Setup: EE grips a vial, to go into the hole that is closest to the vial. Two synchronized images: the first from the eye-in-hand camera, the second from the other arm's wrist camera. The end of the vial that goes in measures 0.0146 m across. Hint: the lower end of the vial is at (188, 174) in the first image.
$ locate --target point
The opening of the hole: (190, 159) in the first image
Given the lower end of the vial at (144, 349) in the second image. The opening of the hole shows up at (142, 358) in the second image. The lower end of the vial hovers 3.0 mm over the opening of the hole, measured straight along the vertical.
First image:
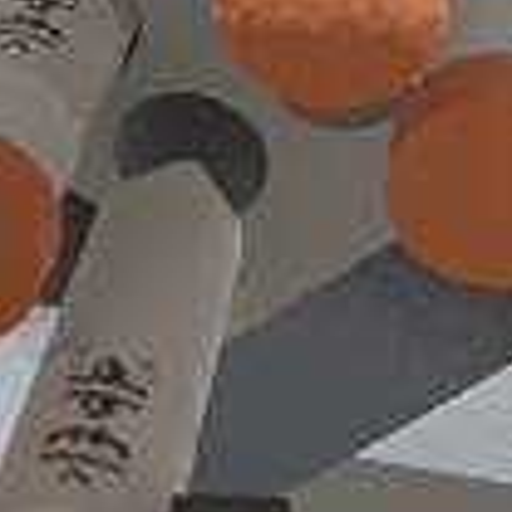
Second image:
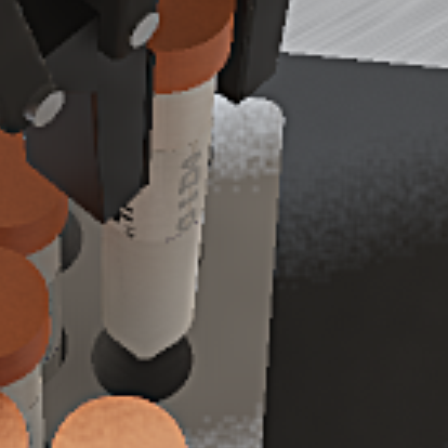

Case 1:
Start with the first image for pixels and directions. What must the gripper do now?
It's lined up and straight, so push it straight in.

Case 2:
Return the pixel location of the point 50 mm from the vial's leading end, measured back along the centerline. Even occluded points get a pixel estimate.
(102, 449)

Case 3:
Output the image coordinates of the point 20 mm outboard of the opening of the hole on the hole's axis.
(160, 252)

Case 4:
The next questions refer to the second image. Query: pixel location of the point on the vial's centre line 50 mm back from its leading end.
(154, 178)

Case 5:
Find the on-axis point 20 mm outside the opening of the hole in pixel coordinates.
(145, 296)

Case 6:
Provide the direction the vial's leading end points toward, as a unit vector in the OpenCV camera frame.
[-0.06, 0.61, 0.79]

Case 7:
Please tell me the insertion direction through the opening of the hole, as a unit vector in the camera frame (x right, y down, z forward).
[-0.06, 0.61, 0.79]

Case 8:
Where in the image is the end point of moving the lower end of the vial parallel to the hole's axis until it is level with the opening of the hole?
(144, 358)

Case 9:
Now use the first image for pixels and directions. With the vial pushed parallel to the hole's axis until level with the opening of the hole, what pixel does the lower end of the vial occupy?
(192, 161)
